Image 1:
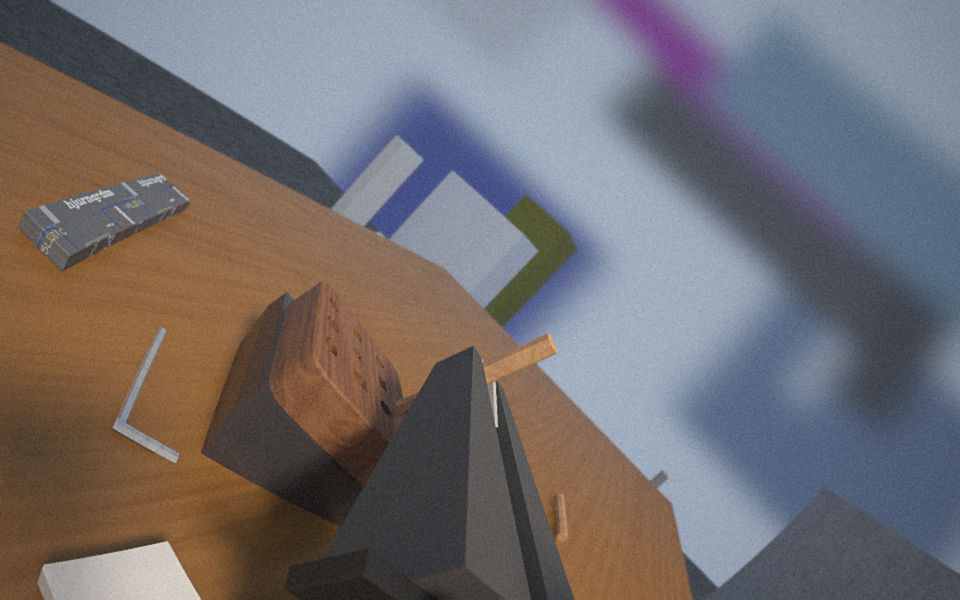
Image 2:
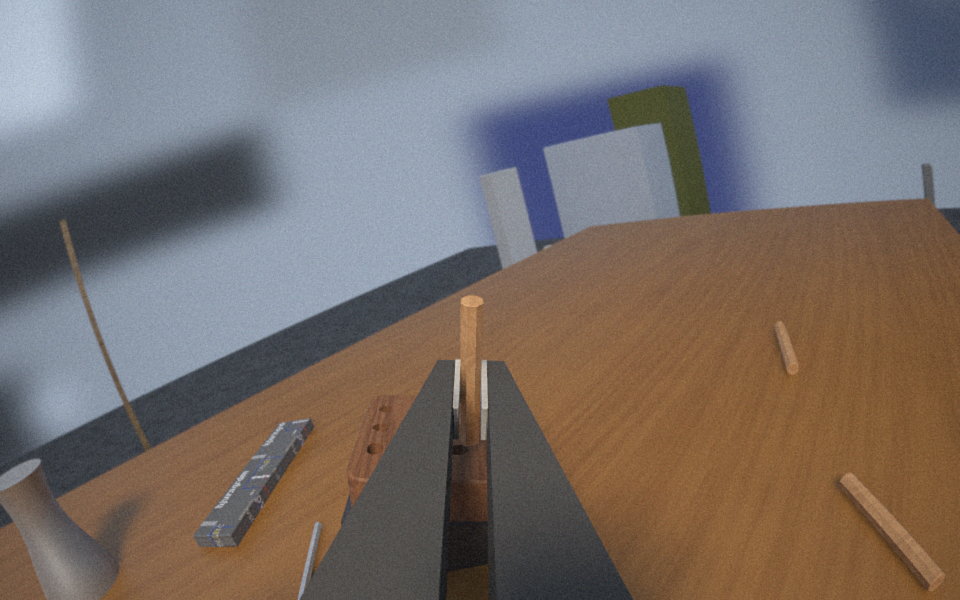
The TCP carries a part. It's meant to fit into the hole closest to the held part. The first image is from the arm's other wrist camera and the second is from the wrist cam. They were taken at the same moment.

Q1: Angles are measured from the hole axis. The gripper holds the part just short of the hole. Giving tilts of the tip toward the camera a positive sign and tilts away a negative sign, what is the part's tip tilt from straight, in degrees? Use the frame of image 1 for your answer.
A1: -13°

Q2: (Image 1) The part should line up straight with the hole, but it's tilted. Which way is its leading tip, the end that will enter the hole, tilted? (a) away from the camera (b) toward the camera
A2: a

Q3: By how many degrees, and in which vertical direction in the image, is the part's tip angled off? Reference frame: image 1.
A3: 7° up

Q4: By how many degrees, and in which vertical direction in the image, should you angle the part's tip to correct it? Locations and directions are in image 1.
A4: 7° down

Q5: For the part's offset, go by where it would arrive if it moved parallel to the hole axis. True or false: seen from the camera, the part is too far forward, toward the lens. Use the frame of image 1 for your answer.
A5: False

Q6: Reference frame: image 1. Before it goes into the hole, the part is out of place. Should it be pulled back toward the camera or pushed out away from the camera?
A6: Pulled back

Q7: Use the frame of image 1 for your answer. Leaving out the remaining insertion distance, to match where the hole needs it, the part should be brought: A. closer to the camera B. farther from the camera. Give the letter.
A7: A

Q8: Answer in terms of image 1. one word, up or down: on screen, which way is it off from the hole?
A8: down

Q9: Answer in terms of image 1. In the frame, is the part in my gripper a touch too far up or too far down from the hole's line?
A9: down

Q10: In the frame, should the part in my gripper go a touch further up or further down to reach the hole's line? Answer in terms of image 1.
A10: up
